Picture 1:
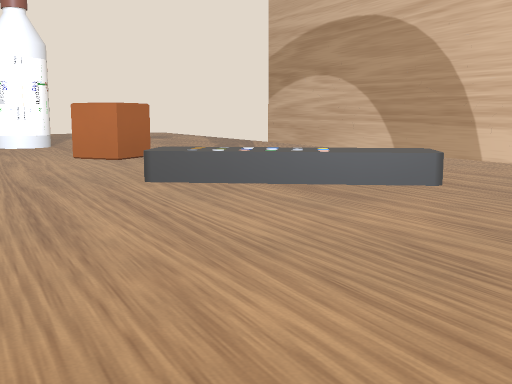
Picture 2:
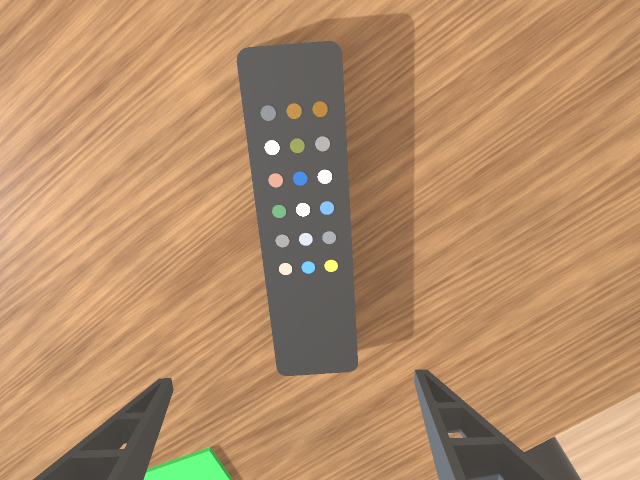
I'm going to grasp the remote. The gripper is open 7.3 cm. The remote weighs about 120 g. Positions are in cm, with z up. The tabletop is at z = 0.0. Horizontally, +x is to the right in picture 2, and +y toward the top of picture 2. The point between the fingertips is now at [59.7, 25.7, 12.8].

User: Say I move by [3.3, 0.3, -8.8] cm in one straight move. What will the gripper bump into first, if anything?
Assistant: Nothing

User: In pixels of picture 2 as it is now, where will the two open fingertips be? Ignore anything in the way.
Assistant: [292, 255] and [447, 250]

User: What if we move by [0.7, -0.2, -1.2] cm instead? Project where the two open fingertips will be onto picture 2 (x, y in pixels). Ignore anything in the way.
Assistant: [204, 365] and [428, 357]
